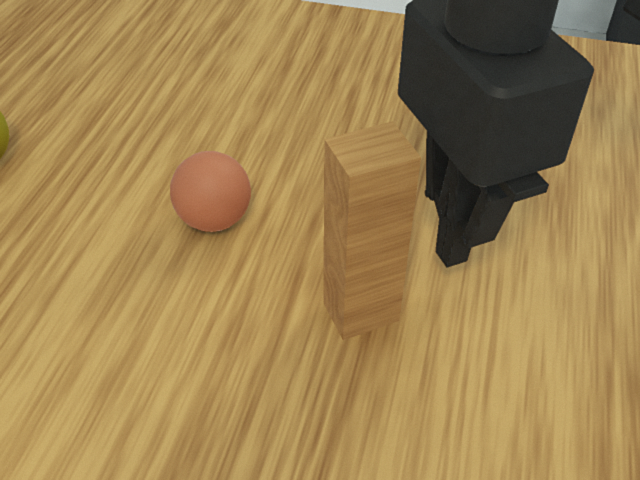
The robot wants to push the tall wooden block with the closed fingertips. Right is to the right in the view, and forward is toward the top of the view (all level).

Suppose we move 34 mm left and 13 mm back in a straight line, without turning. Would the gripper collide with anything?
Yes
